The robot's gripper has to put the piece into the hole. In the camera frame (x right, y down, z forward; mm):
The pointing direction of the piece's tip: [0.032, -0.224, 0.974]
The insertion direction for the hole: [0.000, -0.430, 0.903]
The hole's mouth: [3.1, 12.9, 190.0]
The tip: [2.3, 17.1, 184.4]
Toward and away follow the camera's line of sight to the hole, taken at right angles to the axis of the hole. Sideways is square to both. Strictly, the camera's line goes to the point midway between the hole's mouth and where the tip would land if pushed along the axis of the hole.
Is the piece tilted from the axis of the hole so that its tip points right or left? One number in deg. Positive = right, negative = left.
1.5

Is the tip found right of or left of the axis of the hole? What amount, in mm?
Left, 1 mm

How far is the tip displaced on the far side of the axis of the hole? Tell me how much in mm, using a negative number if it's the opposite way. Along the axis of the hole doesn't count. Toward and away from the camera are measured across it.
1

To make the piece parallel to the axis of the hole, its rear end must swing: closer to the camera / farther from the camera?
Farther
